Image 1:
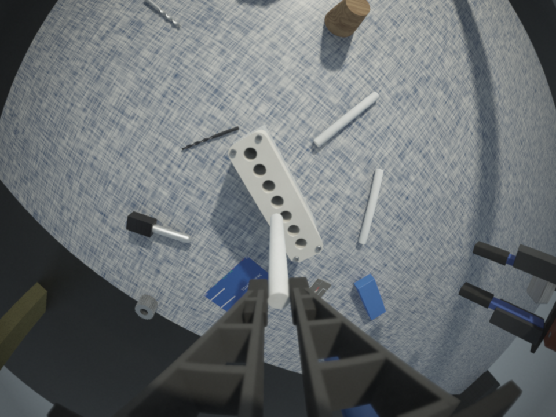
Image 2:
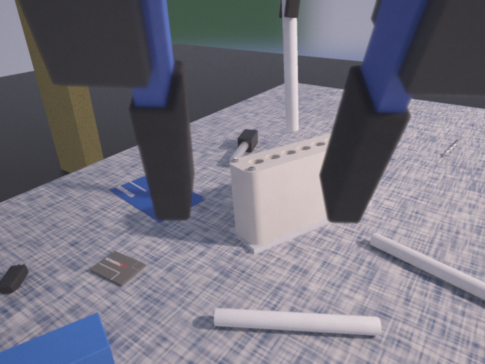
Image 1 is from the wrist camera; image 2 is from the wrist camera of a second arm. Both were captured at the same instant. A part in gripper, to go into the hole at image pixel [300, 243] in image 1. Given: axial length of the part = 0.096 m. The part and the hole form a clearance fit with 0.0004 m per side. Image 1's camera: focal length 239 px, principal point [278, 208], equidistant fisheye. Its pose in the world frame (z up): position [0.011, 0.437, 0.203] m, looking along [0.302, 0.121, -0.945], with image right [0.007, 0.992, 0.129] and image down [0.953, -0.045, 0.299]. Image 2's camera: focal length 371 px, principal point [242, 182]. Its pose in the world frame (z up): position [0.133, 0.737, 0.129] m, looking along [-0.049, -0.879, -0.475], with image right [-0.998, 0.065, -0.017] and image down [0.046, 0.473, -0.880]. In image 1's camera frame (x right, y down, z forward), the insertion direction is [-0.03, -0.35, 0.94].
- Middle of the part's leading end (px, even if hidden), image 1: [276, 218]
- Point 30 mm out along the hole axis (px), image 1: [305, 261]
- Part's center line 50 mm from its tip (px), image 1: [277, 250]
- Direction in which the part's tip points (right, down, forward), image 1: [-0.02, -0.35, 0.94]
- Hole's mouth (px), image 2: [256, 161]
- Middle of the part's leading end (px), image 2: [292, 130]
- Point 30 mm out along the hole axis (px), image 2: [253, 122]
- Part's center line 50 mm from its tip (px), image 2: [290, 65]
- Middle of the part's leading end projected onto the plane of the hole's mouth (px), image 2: [292, 148]
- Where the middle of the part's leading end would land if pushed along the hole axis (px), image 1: [276, 211]
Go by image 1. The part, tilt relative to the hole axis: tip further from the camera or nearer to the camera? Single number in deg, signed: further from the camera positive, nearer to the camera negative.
0
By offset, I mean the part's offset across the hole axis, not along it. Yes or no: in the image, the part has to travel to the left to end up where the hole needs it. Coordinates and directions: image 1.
No
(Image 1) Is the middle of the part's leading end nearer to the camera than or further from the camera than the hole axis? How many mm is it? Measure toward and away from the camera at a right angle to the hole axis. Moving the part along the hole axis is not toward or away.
Nearer, 35.4 mm
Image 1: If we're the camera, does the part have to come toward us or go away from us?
away from us
